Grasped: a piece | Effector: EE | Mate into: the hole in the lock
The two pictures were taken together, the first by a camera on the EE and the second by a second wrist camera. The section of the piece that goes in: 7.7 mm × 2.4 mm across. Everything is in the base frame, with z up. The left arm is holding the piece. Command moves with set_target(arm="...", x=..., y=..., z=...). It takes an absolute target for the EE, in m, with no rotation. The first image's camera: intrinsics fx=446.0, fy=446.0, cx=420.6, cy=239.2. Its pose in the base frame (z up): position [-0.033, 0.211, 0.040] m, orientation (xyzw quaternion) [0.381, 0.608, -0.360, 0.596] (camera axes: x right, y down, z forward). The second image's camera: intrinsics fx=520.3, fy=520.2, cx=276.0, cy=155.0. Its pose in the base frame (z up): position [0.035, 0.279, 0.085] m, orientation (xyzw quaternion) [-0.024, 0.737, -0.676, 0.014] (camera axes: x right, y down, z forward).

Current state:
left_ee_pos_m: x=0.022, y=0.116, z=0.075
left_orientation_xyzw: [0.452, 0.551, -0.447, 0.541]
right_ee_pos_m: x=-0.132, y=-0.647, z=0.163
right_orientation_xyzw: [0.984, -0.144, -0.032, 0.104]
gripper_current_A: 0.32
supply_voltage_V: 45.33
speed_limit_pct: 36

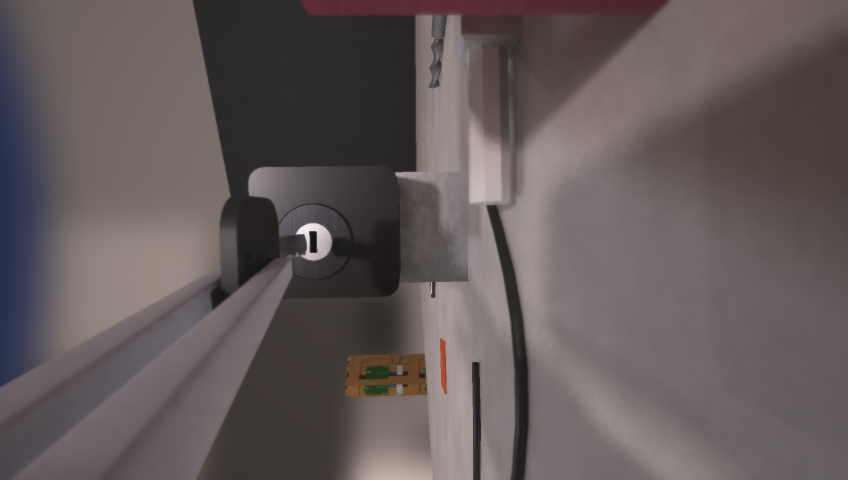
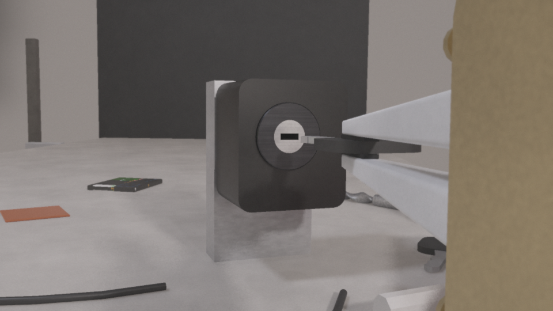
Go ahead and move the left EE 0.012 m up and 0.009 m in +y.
set_target(arm="left", x=0.022, y=0.125, z=0.087)
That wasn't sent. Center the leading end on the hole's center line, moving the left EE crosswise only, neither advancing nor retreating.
set_target(arm="left", x=0.022, y=0.116, z=0.075)
